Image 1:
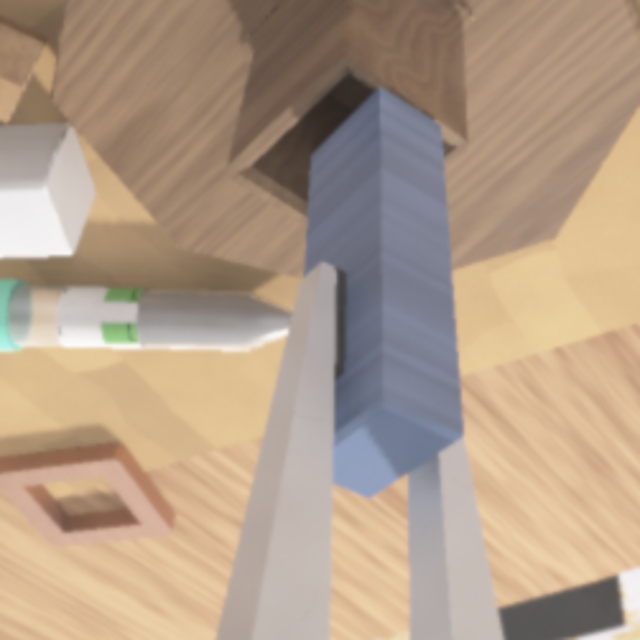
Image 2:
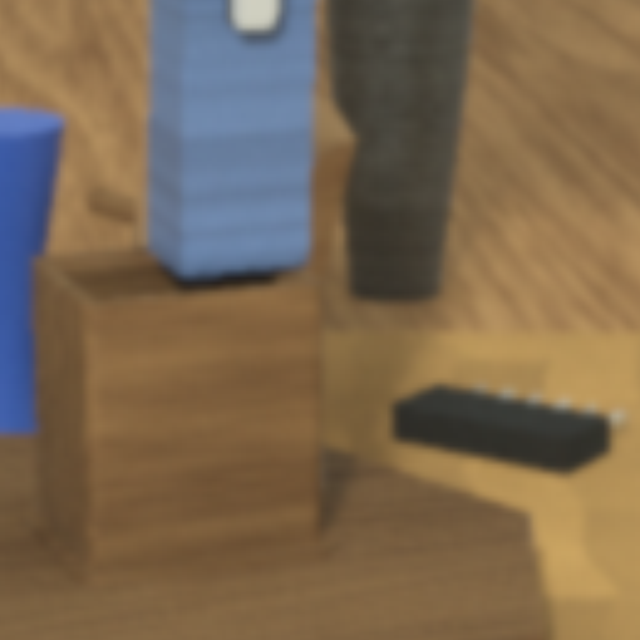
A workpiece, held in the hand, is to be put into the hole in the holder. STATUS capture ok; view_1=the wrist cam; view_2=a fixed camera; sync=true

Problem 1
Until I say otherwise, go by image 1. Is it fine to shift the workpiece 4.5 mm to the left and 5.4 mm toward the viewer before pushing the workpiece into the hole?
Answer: Not yet. That move goes the wrong way. Swing the workpiece's back end 2.7° to the left, pivoting on its leading end. Turn it 2.5° clockwise, as seen from its back end. Shift the workpiece 4.5 mm to the left and 5.4 mm away from the viewer. Then slide it straight in.
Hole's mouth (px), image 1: [344, 159]
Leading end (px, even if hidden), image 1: [375, 137]
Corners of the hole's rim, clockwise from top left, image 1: [249, 171], [347, 78], [443, 147], [342, 231]
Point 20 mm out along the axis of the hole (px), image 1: [336, 248]
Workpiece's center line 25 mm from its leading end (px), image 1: [375, 255]
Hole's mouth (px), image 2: [174, 269]
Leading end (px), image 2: [227, 262]
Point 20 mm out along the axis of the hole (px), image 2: [173, 114]
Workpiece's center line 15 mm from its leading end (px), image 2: [229, 148]
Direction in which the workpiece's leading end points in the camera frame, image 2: [-0.02, 0.92, 0.40]
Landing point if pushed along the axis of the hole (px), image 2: [227, 265]
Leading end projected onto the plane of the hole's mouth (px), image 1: [375, 136]

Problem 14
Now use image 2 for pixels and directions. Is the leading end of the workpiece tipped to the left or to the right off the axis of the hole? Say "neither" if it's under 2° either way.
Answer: neither

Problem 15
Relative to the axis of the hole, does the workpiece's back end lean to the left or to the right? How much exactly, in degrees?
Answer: 1.2° right

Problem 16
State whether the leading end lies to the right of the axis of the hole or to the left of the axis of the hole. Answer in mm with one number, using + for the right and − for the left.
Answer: 6.8

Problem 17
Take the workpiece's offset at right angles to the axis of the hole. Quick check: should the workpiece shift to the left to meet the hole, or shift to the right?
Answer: It should shift to the left.
